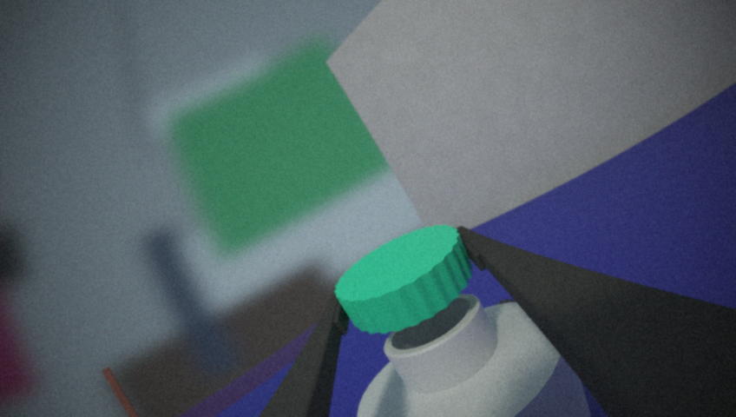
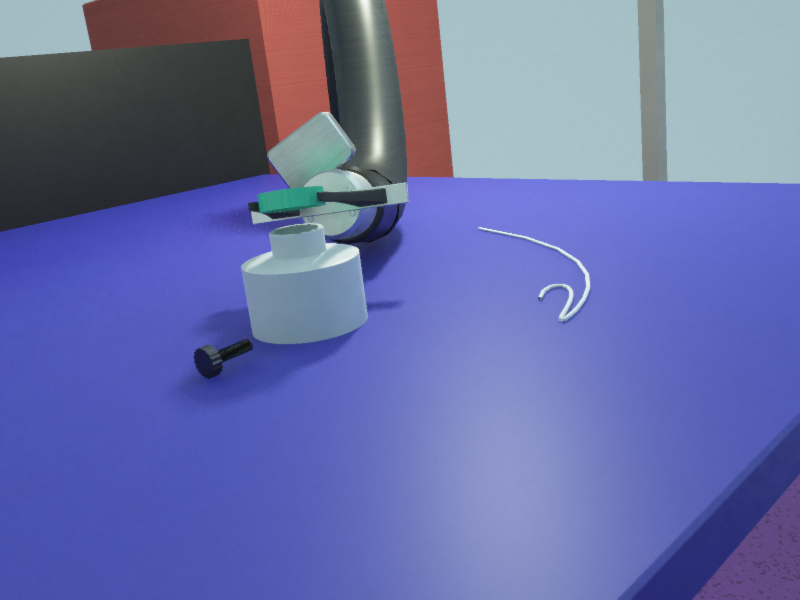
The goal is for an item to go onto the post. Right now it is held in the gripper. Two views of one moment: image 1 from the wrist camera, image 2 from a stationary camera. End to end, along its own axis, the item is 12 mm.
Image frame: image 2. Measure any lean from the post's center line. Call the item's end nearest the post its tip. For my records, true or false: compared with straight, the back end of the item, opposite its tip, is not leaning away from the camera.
False
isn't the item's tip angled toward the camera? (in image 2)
yes
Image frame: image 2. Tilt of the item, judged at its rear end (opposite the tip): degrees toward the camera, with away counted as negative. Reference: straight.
-12°
